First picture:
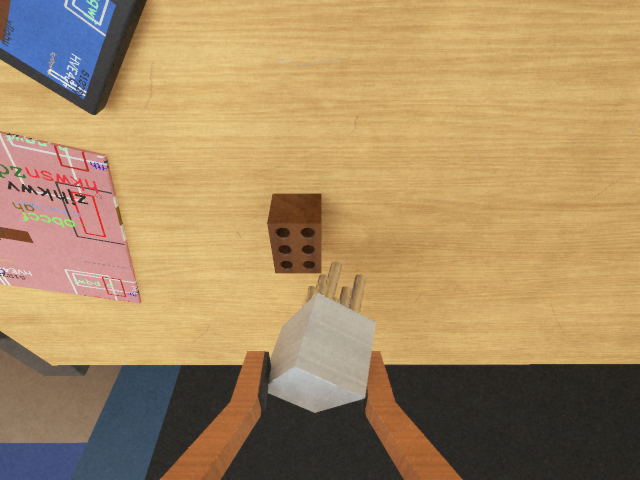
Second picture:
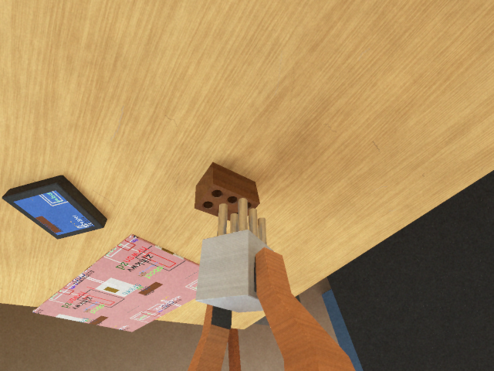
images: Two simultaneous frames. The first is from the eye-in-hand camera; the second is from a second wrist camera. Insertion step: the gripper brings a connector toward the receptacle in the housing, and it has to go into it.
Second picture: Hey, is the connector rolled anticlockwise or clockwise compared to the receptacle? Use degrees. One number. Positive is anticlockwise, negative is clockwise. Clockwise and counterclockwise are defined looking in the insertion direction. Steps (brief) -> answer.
Across its tip, its midline runs from (232, 215) to (255, 209)
Matched to the receptacle, that would run from (236, 217) to (251, 207)
So it's rolled about 27° clockwise
=> -27
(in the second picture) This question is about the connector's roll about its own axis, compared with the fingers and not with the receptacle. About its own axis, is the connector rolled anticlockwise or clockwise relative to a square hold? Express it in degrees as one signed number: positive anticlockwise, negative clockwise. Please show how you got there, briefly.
Across its tip, its midline runs from (232, 215) to (255, 209)
Square in the fingers, that would run from (236, 217) to (251, 207)
So it's rolled about 26° clockwise
=> -26
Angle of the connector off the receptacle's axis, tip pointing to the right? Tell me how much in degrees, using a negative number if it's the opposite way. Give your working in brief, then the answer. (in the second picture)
Tip at (243, 212)
30 mm back along its center line: (242, 265)
If it were straight, that would be at (250, 259)
The difference has a component of 7.7 px to the left
At about 2.04 px/mm, that's 7.7 / 2.04 = 3.8 mm
Its rear end leans asin(3.8 / 30) = 7° that way, so its tip points to the right
=> 7
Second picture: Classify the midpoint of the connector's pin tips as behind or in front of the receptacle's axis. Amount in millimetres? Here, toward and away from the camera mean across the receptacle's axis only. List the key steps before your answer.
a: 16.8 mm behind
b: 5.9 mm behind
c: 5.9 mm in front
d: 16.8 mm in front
The second picture: tip at (243, 212), receptacle at (227, 205)
The first picture: tip at (335, 283), receptacle at (296, 250)
Let g be the gap along the axis, d the offset away from the second picture's camera, and s the offset to the right in the second picture
s ≈ 9.5 mm
In the second picture it looks 4.7 mm out along the axis: 0.72 g + 0.69 d - 0.03 s = 4.7
In the first picture it looks 18.7 mm across the axis (right is positive): -0.73 d + 0.68 s = 18.7
Solving: g = 23.0 mm, d = -16.8 mm
=> d
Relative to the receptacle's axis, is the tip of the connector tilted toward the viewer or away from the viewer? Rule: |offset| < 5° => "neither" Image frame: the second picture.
toward
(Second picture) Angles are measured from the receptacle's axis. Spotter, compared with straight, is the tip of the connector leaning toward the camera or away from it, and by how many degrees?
Toward the camera, 12°
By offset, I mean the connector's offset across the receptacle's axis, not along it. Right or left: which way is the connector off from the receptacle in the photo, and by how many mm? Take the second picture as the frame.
Right, 9.5 mm
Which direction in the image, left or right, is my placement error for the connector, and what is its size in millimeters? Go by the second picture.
Right, 9.5 mm
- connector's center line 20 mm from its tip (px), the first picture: (325, 322)
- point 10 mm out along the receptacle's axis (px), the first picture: (295, 265)
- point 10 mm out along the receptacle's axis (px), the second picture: (228, 216)
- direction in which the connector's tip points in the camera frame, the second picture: [0.00, -0.81, 0.58]
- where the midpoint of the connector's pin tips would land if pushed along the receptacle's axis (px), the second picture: (239, 186)
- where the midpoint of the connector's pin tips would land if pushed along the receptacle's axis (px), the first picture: (333, 247)
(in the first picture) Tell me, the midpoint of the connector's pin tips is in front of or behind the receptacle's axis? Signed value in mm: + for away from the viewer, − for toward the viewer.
-3.1
